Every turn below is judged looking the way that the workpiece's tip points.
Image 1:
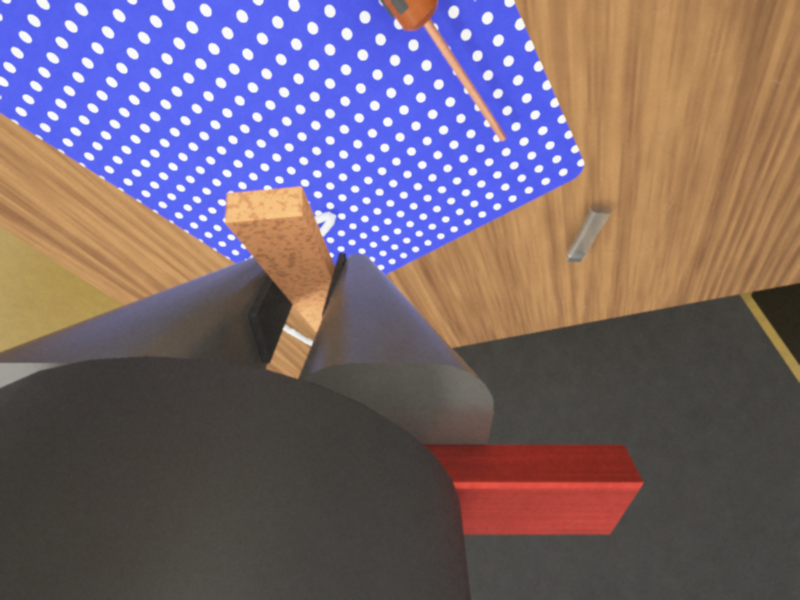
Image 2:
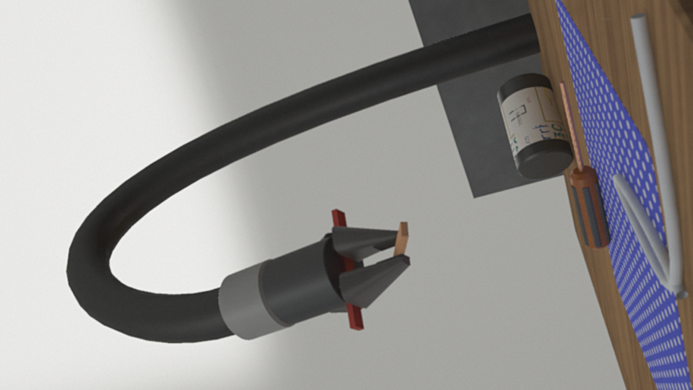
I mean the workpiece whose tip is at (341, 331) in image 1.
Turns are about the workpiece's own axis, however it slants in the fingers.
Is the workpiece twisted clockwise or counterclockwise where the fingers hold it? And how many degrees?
counterclockwise, 6 deg
